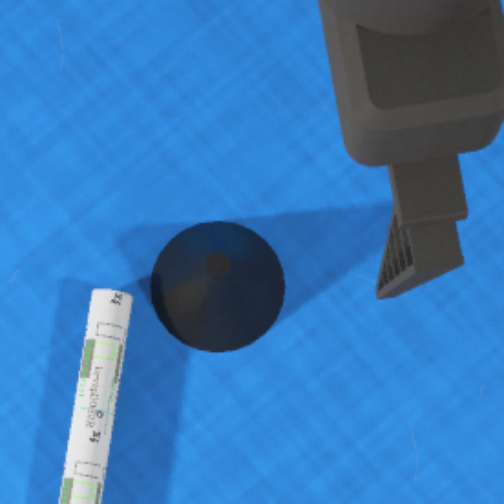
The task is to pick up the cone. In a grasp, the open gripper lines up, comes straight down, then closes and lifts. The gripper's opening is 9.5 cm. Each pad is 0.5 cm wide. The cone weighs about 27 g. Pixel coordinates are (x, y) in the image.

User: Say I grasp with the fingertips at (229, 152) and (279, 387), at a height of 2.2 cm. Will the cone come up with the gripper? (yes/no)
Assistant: no
